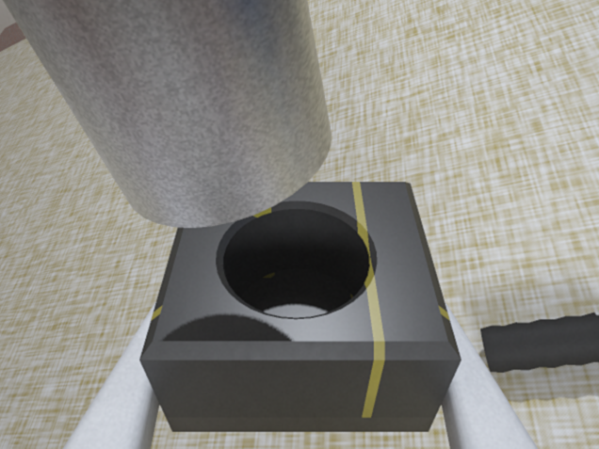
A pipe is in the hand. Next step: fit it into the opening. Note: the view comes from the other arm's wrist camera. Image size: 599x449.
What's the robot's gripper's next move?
Tilt the pipe's tail end 12° right, pivoting on its tip. Shift the pipe 10.7 mm right and 10.3 mm away from the camera. Then guide it straight in.
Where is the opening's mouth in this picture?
(296, 252)
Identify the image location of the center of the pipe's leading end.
(226, 152)
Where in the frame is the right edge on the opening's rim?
(369, 247)
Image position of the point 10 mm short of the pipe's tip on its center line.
(202, 88)
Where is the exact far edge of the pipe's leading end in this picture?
(229, 101)
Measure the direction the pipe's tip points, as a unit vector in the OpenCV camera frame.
[0.20, 0.70, 0.68]
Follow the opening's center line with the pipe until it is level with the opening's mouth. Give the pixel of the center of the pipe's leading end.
(245, 294)
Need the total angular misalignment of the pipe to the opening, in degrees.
12
